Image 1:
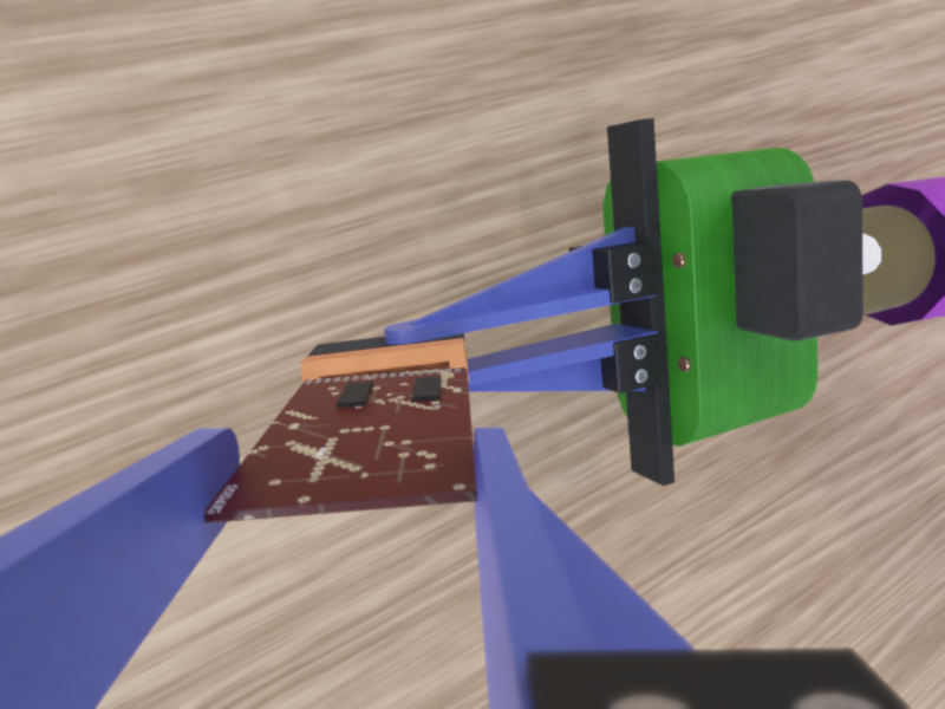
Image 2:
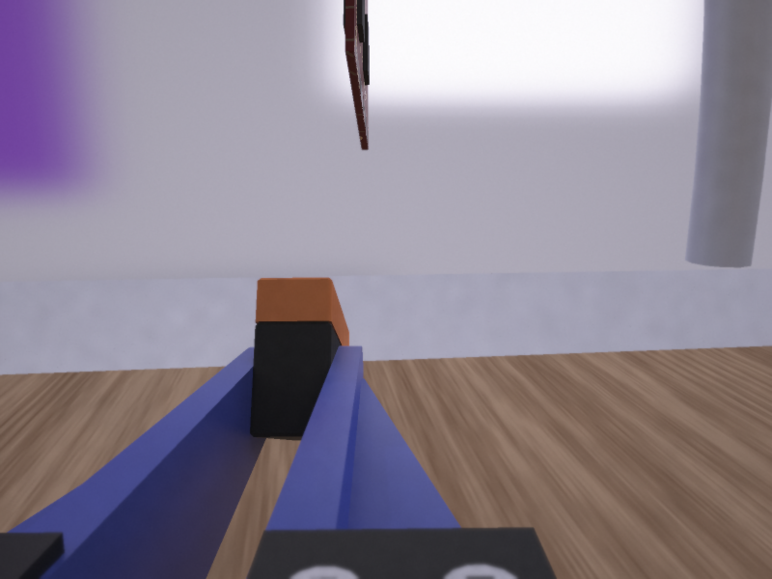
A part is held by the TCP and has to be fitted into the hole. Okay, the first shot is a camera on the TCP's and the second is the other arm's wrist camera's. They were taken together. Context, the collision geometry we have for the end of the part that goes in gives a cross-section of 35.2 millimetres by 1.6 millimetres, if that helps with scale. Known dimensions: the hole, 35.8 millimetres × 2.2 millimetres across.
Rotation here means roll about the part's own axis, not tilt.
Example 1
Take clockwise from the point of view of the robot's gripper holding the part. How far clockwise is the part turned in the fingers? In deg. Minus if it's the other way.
-5
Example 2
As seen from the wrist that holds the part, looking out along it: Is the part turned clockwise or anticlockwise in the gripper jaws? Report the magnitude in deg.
Anticlockwise, 5°
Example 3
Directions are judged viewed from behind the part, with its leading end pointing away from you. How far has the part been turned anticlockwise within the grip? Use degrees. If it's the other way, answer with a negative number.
5
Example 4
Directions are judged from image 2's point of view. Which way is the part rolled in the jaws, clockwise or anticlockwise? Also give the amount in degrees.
Clockwise, 5°
